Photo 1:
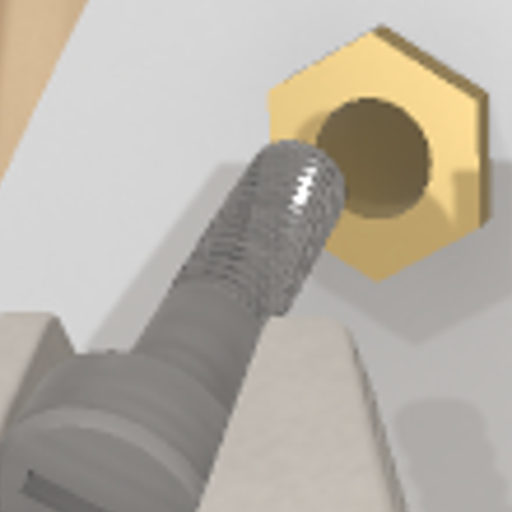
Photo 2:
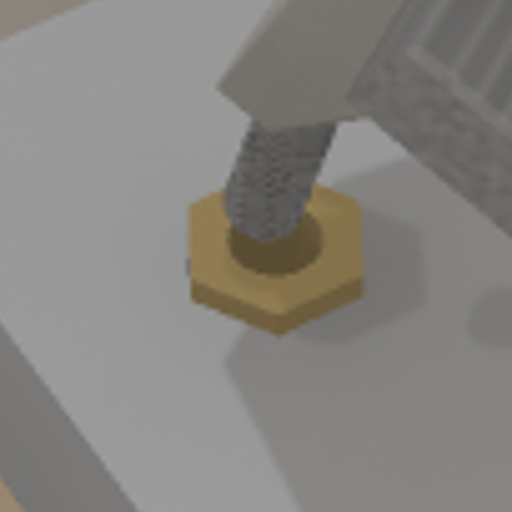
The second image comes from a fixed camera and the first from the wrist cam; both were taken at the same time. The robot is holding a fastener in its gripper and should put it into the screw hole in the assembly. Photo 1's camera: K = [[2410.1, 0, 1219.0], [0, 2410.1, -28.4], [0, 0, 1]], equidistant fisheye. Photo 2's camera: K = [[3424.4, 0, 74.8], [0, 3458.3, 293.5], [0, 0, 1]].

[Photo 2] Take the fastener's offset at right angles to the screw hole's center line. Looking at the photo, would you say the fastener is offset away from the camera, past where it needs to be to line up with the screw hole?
No
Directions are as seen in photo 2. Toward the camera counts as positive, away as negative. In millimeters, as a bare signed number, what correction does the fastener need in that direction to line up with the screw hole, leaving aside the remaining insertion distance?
-2
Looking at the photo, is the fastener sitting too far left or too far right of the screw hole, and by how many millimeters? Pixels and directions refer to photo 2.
Too far left, 1 mm
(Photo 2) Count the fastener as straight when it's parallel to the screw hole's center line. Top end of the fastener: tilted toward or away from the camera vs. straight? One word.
toward
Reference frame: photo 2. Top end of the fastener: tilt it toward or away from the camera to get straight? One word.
away
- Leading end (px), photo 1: [298, 184]
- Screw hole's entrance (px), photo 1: [372, 159]
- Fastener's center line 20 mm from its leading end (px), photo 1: [182, 380]
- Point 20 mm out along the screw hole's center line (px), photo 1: [251, 249]
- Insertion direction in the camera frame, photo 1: [-0.03, -0.15, 0.99]
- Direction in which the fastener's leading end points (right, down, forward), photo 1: [-0.04, -0.40, 0.92]
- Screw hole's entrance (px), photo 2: [275, 239]
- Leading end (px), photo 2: [261, 209]
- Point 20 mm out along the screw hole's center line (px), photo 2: [274, 45]
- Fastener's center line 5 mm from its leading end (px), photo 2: [277, 167]
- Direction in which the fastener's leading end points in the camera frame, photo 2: [-0.18, 0.56, 0.81]
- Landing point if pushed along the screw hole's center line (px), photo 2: [261, 263]
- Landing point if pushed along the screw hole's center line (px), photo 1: [331, 160]
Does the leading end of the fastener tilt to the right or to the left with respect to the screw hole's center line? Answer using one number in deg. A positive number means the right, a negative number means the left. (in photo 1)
-0.7
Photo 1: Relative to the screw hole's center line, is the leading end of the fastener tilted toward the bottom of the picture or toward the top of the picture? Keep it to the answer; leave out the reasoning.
Up
